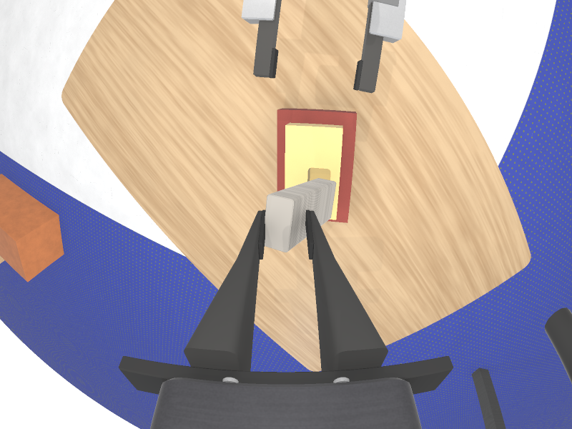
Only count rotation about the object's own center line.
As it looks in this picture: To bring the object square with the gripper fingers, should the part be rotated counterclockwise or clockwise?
Counterclockwise

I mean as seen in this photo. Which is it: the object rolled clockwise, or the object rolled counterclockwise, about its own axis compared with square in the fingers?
Clockwise

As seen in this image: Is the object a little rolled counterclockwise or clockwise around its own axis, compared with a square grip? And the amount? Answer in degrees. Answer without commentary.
Clockwise, 6.8°
